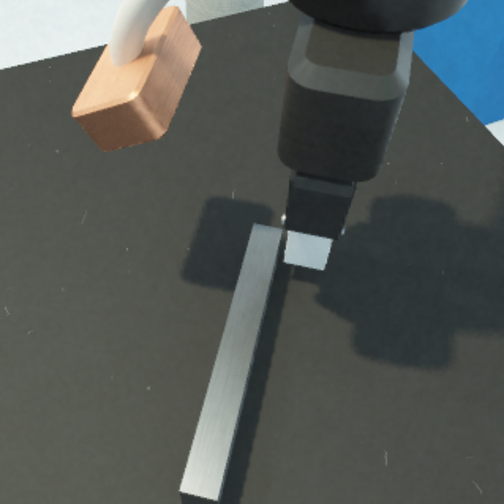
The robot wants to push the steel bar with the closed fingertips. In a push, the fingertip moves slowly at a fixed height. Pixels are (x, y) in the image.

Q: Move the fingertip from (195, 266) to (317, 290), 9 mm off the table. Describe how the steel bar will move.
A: It slides, and turns clockwise by about 35° (seen from above).
